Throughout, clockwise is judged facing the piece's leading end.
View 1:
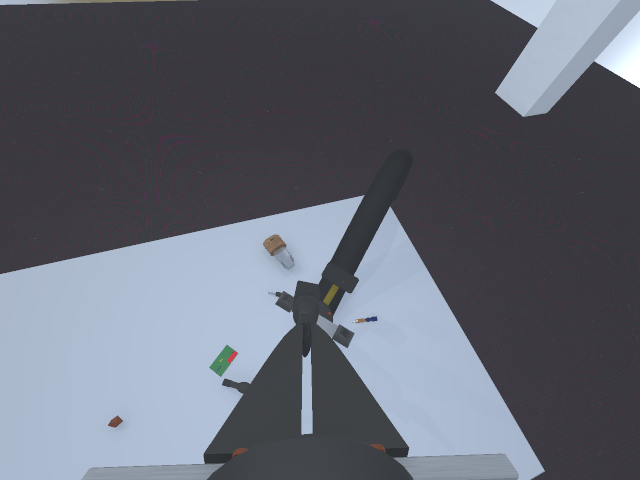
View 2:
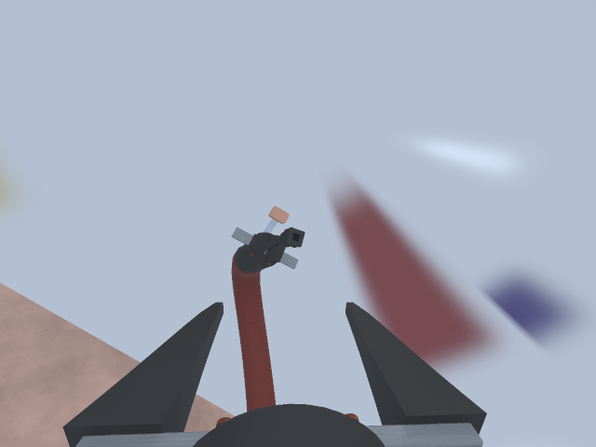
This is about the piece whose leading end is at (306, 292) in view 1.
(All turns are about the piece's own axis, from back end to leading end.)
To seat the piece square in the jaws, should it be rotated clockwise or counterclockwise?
clockwise
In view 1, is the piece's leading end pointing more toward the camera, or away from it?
away
